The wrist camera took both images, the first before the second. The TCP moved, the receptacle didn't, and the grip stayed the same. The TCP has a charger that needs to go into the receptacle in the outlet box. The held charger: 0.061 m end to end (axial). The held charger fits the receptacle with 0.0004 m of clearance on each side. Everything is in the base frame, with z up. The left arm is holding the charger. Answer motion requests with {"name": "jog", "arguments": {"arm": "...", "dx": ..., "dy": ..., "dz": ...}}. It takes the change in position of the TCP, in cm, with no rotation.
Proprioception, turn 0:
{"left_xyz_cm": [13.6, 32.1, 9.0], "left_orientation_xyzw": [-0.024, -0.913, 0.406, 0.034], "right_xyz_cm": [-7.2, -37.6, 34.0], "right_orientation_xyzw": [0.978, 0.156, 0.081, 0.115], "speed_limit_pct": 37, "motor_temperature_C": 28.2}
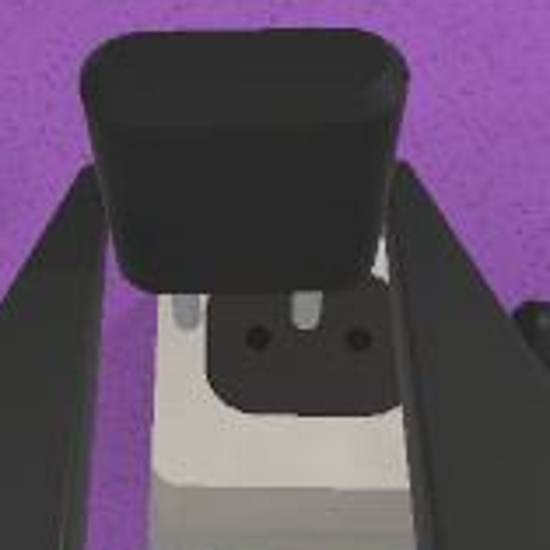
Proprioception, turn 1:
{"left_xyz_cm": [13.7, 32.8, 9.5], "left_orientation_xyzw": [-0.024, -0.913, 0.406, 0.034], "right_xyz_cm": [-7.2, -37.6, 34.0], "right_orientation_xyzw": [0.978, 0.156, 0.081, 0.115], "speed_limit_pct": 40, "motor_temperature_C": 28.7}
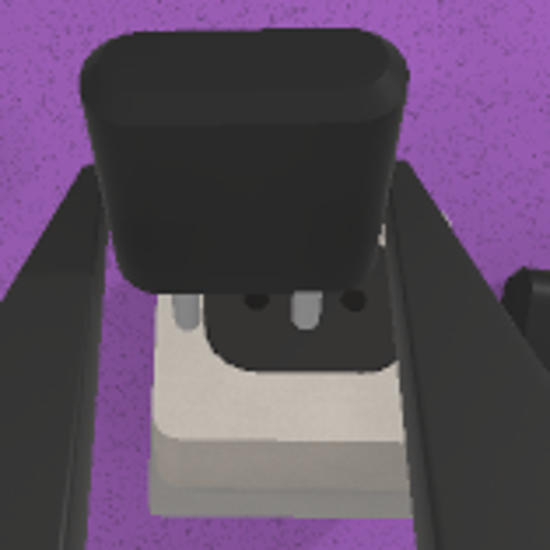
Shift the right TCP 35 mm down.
{"name": "jog", "arguments": {"arm": "right", "dx": 0.0, "dy": 0.0, "dz": -3.5}}

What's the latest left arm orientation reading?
[-0.024, -0.913, 0.406, 0.034]
